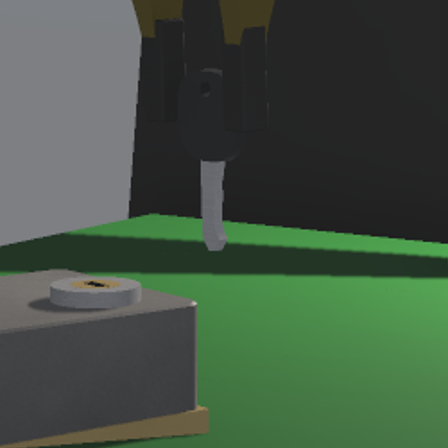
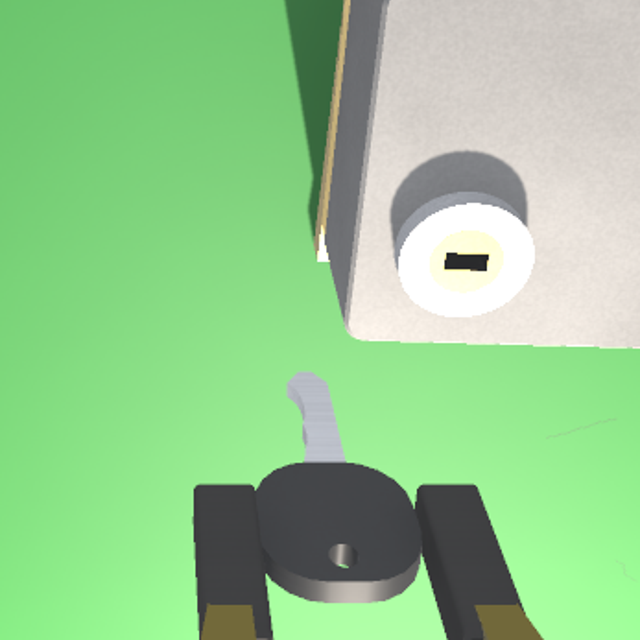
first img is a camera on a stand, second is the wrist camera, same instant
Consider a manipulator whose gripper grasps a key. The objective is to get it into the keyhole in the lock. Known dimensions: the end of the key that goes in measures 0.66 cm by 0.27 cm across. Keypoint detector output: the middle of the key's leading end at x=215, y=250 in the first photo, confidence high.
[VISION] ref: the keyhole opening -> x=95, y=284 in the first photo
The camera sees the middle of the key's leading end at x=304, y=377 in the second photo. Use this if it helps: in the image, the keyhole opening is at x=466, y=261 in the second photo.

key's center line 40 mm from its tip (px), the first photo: x=211, y=88
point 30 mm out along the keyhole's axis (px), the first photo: x=96, y=164
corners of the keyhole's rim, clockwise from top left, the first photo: x=81, y=283, x=92, y=281, x=109, y=285, x=98, y=287
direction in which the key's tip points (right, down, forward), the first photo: [0.03, 1.00, 0.05]
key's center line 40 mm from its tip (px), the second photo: x=343, y=565
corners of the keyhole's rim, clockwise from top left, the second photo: x=445, y=252, x=489, y=253, x=486, y=270, x=443, y=269
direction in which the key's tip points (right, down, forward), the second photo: [0.00, -0.39, 0.92]
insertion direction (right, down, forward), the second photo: [0.01, -0.42, 0.91]
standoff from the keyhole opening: 10 mm
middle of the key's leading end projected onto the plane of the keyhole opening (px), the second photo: x=297, y=338
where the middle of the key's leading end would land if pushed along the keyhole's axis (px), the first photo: x=215, y=292

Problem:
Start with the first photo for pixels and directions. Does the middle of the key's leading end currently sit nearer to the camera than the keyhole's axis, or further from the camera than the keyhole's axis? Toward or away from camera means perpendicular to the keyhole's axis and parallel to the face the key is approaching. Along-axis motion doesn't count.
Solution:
nearer

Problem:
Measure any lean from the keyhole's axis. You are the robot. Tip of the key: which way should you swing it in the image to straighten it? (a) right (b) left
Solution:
b
